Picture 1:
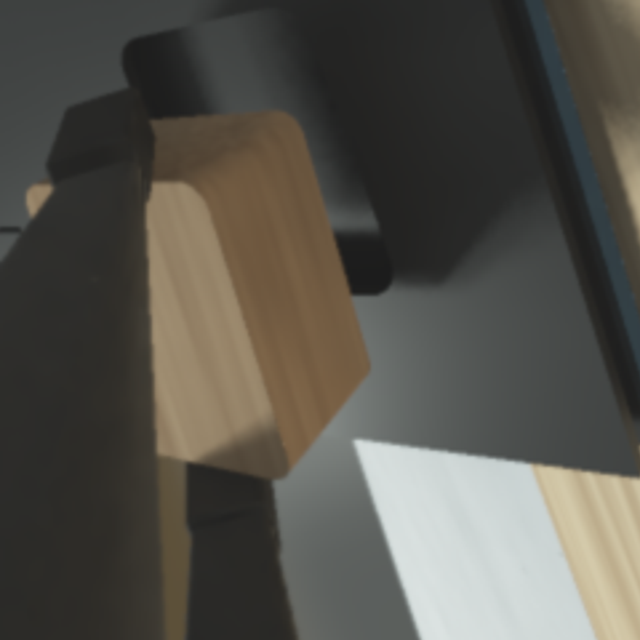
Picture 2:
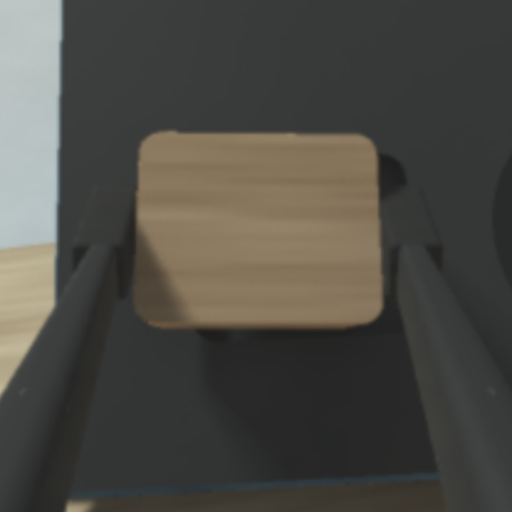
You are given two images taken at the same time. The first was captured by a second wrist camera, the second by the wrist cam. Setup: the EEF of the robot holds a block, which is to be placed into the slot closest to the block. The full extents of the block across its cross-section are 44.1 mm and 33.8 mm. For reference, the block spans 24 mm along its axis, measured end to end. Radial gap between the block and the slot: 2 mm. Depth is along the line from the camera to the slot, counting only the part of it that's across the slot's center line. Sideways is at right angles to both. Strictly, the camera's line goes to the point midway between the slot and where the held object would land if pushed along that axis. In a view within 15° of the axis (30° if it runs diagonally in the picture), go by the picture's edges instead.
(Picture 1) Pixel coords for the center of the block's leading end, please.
[242, 246]
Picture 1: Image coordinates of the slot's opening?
[249, 163]
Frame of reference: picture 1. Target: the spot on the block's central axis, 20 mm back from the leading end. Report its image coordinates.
[167, 313]
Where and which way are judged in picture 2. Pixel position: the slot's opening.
[301, 244]
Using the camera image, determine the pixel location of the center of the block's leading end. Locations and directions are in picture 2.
[253, 240]
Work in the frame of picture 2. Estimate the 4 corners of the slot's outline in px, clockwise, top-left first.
[187, 162], [405, 152], [423, 332], [191, 343]
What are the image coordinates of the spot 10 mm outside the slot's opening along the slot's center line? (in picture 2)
[304, 238]
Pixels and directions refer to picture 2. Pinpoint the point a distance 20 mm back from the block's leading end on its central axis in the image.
[257, 228]
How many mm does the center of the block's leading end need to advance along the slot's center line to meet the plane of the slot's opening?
8 mm
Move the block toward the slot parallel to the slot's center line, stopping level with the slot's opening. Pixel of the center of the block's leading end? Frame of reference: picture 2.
[253, 245]
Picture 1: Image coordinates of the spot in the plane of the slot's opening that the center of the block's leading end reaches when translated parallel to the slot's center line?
[269, 220]
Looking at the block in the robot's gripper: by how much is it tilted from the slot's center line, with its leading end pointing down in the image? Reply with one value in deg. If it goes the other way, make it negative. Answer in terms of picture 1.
2
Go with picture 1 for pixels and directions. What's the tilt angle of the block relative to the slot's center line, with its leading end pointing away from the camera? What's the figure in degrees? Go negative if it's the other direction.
1
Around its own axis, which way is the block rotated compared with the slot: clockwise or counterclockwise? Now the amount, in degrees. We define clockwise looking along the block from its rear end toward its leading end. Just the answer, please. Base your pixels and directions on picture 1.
Clockwise, 3 deg
